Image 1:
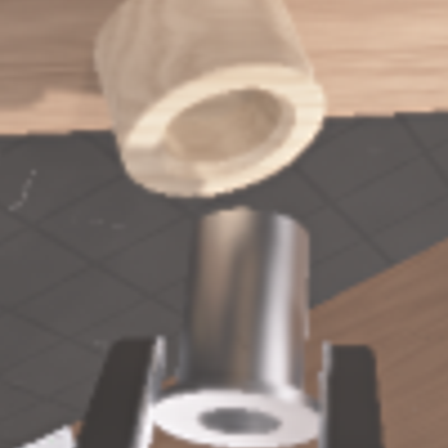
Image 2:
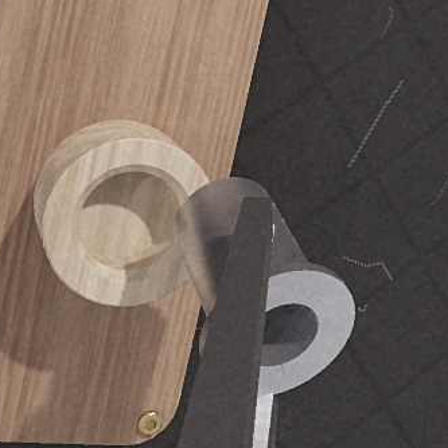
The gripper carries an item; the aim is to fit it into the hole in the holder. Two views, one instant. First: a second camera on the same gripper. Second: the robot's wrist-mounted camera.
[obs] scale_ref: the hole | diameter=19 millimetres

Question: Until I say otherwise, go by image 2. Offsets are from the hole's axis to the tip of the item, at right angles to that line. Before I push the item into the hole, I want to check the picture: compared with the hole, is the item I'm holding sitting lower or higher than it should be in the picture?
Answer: higher
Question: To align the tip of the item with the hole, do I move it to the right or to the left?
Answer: left
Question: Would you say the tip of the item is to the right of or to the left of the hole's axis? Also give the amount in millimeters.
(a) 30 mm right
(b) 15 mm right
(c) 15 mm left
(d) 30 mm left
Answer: b
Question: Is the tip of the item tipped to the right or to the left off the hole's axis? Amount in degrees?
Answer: 3° left
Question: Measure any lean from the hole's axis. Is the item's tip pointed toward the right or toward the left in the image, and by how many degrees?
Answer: Toward the left, 3°
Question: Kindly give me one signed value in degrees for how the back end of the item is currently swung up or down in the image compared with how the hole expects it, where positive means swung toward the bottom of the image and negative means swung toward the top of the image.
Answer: +21°
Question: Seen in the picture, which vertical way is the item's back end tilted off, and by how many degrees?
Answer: Down, 21°
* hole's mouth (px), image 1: [226, 136]
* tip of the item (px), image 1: [250, 238]
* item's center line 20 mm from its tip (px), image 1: [242, 355]
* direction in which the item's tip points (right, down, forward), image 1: [0.02, -0.81, 0.59]
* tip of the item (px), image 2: [223, 220]
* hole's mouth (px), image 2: [132, 223]
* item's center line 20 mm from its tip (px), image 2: [259, 291]
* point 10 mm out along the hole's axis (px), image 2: [142, 238]
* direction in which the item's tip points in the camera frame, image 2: [-0.40, -0.45, 0.80]
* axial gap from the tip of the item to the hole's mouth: 10 mm
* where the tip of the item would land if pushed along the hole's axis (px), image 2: [209, 206]
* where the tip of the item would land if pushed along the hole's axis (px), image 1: [231, 186]
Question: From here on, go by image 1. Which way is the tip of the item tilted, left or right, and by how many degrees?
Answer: Right, 21 degrees
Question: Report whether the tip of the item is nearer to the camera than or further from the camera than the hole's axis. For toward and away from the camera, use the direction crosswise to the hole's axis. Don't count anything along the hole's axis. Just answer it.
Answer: further
